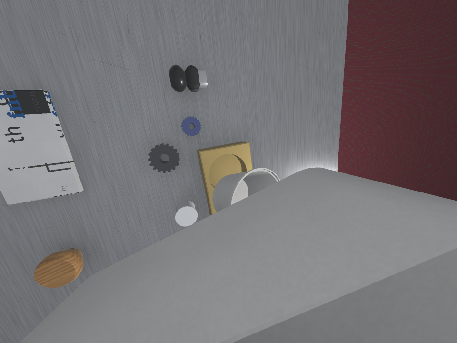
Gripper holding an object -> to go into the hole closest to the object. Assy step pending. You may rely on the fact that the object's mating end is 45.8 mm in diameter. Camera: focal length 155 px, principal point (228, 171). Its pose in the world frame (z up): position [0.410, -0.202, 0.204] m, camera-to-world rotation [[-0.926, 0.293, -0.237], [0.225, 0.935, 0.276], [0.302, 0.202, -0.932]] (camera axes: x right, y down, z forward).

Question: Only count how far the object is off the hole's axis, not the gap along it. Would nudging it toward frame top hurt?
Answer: No
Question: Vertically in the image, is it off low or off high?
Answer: Low
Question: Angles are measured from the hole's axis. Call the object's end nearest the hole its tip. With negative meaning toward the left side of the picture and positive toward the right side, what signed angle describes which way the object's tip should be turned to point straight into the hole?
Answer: +16°
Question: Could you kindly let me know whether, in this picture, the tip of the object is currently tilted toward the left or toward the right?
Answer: The tip is tilted toward the left.
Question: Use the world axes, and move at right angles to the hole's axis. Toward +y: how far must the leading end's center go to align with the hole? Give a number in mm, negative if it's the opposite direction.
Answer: -14.6
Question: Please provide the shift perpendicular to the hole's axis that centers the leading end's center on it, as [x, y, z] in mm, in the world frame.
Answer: [-9.9, -14.6, 0.0]
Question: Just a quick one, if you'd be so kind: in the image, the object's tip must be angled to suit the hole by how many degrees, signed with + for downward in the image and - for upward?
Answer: -9°
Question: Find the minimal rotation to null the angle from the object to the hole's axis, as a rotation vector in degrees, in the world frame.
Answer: [-5, 17, 0]
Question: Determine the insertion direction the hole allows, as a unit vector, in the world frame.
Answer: [0.00, 0.00, -1.00]
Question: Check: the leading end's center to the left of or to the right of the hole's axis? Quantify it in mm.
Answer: left, 6.2 mm
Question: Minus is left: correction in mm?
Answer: 6.2 mm
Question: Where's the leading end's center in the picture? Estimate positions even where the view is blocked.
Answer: (231, 196)
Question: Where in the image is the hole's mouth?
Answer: (228, 174)
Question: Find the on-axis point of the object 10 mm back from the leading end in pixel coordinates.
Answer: (237, 197)
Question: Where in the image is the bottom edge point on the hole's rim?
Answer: (228, 192)
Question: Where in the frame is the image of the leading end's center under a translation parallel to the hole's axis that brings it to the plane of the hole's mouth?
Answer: (223, 187)
